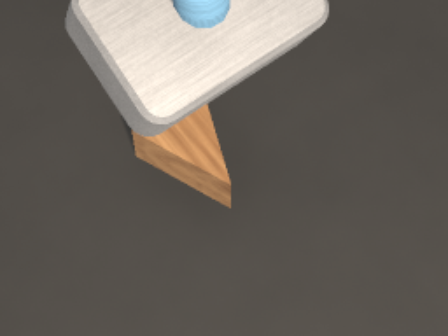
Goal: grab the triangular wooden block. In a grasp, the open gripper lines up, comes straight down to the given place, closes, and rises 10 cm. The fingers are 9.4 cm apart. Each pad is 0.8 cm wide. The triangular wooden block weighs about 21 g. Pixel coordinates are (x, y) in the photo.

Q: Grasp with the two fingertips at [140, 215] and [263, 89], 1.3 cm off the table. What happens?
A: It's held firmly, and lifts cleanly.
